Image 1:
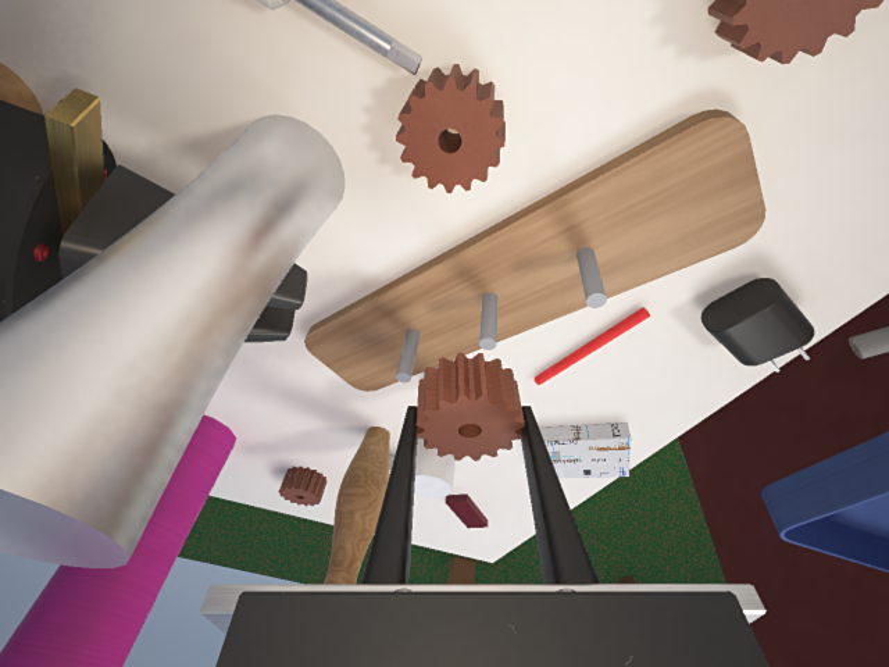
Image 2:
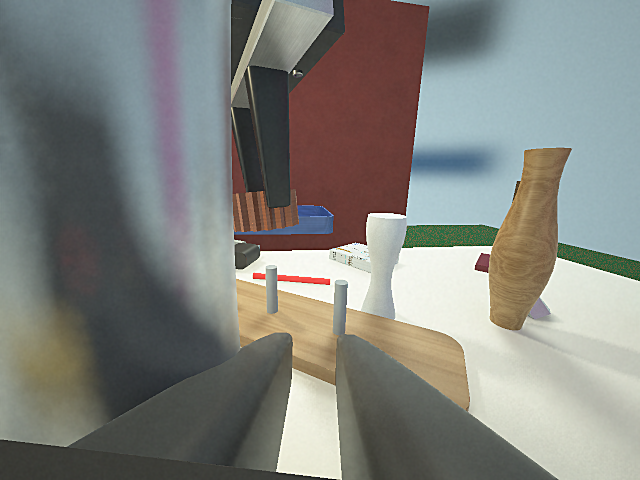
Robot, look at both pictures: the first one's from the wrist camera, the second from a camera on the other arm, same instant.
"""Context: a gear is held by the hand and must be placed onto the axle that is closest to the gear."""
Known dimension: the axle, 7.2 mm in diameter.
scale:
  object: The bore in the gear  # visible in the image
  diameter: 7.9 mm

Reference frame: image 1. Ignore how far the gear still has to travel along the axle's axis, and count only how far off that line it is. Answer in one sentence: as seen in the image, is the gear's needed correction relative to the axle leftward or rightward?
Its needed correction is rightward.
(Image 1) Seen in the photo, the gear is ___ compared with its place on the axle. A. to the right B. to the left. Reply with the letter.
B
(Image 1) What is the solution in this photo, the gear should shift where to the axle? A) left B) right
B
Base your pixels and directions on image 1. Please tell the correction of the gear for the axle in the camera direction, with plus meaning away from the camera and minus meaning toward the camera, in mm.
+4 mm
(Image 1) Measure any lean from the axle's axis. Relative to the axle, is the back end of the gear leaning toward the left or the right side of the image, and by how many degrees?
Toward the right side, 6.3 degrees
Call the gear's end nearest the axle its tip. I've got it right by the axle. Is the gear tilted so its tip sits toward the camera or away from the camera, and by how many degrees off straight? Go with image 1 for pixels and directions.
Tip away from the camera, 3.8°
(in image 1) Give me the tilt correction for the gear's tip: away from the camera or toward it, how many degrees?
Toward the camera, 3.8°
